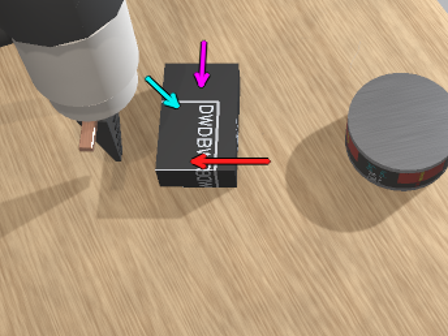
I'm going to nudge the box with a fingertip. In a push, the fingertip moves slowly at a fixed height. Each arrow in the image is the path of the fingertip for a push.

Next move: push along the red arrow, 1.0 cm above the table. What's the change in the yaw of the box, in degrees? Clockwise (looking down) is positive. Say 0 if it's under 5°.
29
